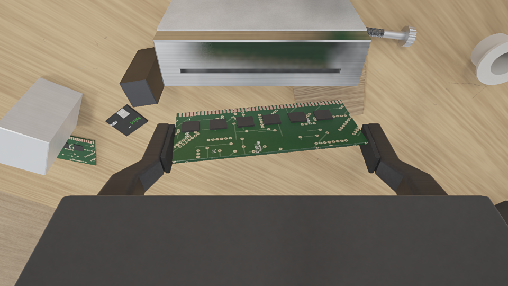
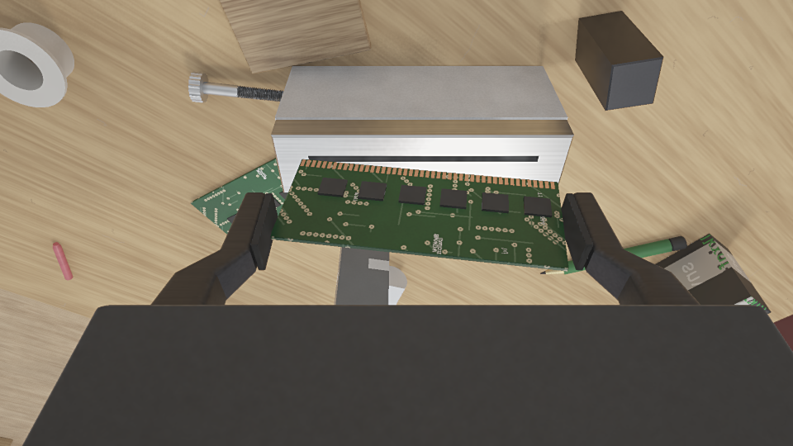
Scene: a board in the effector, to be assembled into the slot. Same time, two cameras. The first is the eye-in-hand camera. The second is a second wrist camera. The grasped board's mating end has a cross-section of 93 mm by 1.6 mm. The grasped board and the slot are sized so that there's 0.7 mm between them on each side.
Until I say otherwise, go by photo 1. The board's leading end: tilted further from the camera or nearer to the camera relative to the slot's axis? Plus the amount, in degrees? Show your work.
Leading end at [260, 107]
30 mm back along its center line: [270, 141]
If it were straight, that would be at [261, 145]
The difference has a component of 2.8 px nearer to the camera
At about 1.45 px/mm, that's 2.8 / 1.45 = 1.9 mm
Its rear end leans asin(1.9 / 30) = 4° that way, so its leading end points further from the camera
Answer: Further, 4°
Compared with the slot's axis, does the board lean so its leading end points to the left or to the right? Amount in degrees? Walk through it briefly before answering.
Leading end at [260, 107]
30 mm back along its center line: [270, 141]
If it were straight, that would be at [261, 145]
The difference has a component of 8.6 px to the right
At about 2.04 px/mm, that's 8.6 / 2.04 = 4.2 mm
Its rear end leans asin(4.2 / 30) = 8° that way, so its leading end points to the left
Answer: Left, 8°
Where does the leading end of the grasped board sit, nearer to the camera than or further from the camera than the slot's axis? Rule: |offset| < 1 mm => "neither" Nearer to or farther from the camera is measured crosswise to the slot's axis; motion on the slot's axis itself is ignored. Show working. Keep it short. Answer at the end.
Photo 1: leading end at [260, 107], slot at [260, 71]
Photo 2: leading end at [426, 171], slot at [423, 158]
Let g be the gap along the axis, d the offset away from photo 1's camera, and s the offset to the right in photo 1
s ≈ -0.2 mm
In photo 1 it looks 19.9 mm out along the axis: 0.52 g + 0.85 d = 19.9
In photo 2 it looks 4.6 mm out along the axis: 0.6 g - 0.8 d - 0.05 s = 4.6
Solving: g = 21.4 mm, d = 10.3 mm
Answer: Further
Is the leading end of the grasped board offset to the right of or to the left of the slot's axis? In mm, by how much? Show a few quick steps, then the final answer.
Leading end at [260, 107], slot at [260, 71]
Gap along the axis ≈ 21.4 mm
Pushed straight in, it lands at [260, 85]
Its miss has a component of 0.4 px to the left
Scale that way ≈ 1.66 px/mm
Offset = 0.4 / 1.66 = 0.2 mm
Answer: Left, 0.2 mm
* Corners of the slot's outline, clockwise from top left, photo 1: [181, 68], [339, 68], [338, 73], [182, 73]
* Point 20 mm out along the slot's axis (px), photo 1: [260, 90]
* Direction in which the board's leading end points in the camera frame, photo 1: [-0.14, -0.65, 0.75]
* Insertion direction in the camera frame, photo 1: [0.00, -0.70, 0.71]
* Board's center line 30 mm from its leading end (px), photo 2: [417, 233]
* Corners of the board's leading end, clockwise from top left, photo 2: [308, 159], [551, 181], [550, 184], [308, 162]
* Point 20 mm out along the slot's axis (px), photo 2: [425, 190]
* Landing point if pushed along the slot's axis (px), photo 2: [424, 137]
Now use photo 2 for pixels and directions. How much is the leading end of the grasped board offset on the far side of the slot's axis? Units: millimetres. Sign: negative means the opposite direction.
-10.2
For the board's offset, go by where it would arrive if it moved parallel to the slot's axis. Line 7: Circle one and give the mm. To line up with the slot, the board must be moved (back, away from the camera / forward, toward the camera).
Back, away from the camera, 10.2 mm
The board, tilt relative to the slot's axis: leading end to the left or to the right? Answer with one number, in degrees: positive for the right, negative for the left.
8
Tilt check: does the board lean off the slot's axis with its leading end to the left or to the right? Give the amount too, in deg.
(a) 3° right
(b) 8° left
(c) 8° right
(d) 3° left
c
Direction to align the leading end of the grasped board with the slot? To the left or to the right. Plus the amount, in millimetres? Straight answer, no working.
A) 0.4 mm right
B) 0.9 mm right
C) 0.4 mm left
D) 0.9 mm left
D
